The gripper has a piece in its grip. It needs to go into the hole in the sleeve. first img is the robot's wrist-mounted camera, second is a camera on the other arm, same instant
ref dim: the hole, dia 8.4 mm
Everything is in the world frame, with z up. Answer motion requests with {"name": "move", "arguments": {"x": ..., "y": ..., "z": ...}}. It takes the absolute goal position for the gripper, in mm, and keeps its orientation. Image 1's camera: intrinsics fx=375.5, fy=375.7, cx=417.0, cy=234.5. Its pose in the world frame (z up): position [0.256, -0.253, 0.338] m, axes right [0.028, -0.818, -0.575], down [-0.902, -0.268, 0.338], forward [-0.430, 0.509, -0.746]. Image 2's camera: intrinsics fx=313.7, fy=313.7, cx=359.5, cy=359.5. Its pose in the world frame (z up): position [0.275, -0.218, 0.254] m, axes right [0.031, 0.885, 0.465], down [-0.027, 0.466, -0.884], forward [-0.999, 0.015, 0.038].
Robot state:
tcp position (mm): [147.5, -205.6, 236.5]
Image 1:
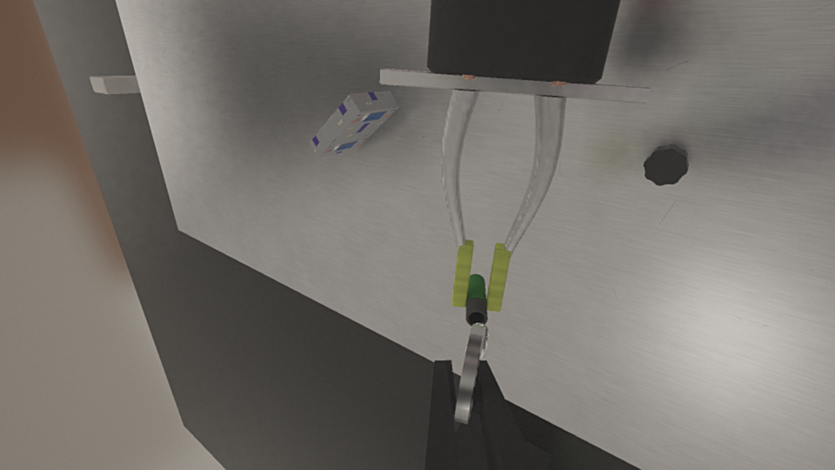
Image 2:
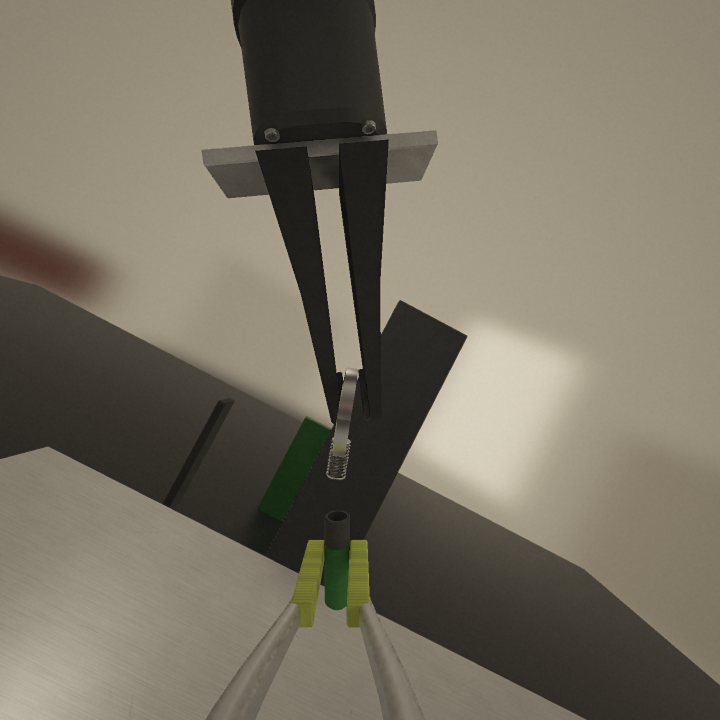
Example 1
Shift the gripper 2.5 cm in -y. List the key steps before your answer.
Now at [147.5, -205.6, 236.5]
Move by [0.0, -25.0, 0.0]
x: 147.5 + 0.0 = 147.5
y: -205.6 - 25.0 = -230.6
z: 236.5 + 0.0 = 236.5
=> {"name": "move", "arguments": {"x": 147.5, "y": -230.6, "z": 236.5}}
